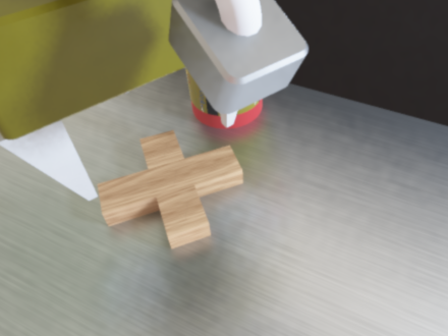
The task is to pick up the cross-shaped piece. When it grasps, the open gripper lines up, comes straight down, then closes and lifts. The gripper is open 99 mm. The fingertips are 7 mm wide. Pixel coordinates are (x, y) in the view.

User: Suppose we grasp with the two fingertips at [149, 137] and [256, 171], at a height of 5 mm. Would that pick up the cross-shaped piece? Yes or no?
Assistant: No
